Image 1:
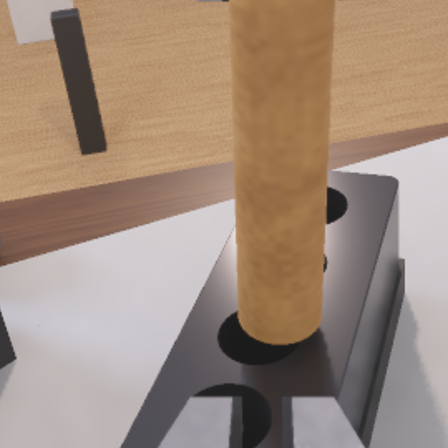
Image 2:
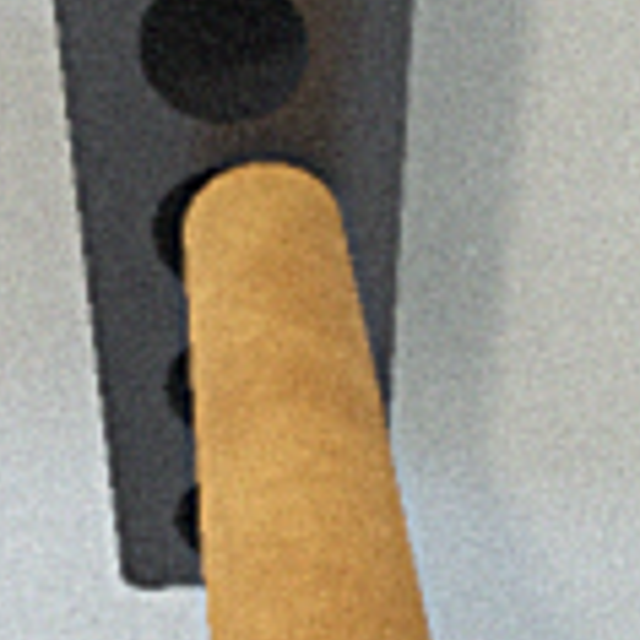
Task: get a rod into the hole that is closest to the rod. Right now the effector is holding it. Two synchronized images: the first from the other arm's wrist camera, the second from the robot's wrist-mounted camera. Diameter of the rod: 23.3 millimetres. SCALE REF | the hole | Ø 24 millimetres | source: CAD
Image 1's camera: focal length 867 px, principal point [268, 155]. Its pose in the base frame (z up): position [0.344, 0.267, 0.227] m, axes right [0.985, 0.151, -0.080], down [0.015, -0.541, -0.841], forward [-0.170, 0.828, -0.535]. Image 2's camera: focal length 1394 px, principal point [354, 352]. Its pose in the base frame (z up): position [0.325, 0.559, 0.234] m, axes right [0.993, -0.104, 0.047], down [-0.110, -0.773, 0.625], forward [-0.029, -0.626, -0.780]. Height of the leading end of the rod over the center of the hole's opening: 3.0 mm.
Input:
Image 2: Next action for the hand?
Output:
Tilt the rod's rear end 4.6 degrees to the left, pivoting on its leading end. Shift the rod 5 mm to the left and 4 mm away from the viewer. Then push it straight in.
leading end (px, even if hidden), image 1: [279, 319]
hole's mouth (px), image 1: [259, 333]
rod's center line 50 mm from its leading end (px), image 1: [280, 172]
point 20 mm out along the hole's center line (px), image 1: [253, 279]
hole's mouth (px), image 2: [230, 234]
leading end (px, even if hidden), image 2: [262, 224]
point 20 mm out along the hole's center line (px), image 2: [227, 312]
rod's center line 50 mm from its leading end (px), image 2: [293, 448]
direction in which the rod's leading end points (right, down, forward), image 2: [-0.13, -0.62, 0.78]
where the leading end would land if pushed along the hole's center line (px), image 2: [262, 213]
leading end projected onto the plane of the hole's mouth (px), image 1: [280, 327]
